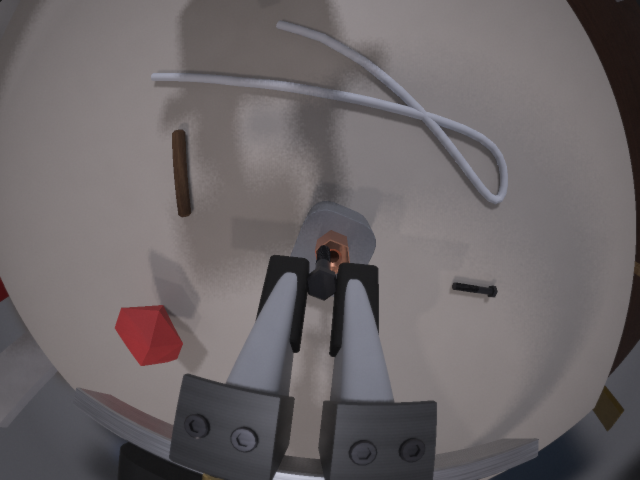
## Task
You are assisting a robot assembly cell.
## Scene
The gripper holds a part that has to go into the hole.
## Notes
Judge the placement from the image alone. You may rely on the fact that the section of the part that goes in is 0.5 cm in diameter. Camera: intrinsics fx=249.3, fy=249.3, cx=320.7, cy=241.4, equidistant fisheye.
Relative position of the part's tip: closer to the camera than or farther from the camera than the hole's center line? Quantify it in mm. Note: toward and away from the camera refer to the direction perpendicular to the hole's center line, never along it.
Closer, 3 mm
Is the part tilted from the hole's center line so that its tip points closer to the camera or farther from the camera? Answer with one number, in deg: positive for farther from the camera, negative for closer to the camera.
6
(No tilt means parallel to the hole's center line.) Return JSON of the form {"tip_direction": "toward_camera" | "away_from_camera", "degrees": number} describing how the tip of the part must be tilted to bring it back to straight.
{"tip_direction": "toward_camera", "degrees": 6}
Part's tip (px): [323, 250]
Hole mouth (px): [332, 257]
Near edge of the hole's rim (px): [333, 251]
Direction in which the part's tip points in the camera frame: [0.03, -0.22, 0.97]
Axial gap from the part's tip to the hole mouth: 0 mm
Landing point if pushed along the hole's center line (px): [324, 250]
